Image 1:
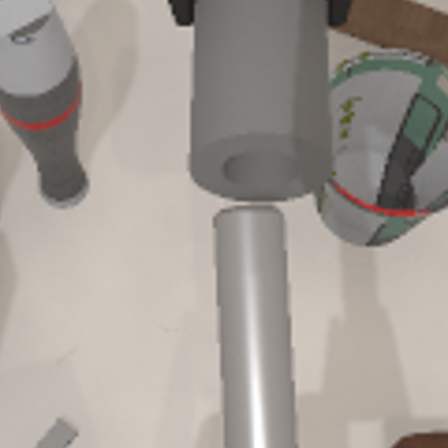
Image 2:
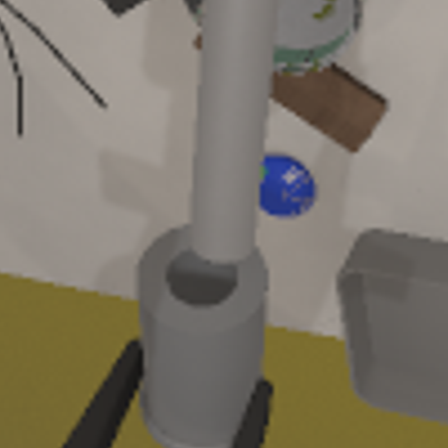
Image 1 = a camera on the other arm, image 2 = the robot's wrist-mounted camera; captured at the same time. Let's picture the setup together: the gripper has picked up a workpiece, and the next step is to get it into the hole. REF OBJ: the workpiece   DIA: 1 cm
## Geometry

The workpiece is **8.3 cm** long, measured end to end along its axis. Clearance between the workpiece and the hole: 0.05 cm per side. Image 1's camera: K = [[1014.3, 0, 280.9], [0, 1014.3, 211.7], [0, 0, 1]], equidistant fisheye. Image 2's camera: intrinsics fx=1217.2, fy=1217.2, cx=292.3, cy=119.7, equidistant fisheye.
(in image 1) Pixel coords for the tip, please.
[248, 210]
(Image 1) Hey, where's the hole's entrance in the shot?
[261, 170]
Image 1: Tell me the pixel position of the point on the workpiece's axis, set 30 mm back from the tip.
[260, 424]
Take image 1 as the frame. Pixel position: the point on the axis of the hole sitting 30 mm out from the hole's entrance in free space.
[262, 376]
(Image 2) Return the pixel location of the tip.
[221, 246]
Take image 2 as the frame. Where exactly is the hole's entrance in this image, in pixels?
[202, 276]
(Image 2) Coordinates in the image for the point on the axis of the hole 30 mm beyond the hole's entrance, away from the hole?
[200, 152]
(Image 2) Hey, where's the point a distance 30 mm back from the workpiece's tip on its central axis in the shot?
[235, 75]
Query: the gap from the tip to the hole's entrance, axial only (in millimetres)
4.5 mm
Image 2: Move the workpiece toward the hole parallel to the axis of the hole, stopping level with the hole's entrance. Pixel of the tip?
[221, 262]
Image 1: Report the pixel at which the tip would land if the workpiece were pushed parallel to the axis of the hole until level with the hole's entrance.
[248, 181]
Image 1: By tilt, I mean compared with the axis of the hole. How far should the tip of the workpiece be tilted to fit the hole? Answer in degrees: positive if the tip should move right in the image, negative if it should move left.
+3°
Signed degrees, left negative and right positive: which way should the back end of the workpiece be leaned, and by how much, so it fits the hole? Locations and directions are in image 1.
-3°
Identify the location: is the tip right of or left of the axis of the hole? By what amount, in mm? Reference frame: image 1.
Left, 1.8 mm
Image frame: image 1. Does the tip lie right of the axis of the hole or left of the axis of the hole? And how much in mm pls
Left, 1.8 mm
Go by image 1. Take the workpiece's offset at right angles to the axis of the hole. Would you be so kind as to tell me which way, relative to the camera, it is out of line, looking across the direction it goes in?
Away from the camera
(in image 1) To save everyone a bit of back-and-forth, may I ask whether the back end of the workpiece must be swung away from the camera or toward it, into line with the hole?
Toward
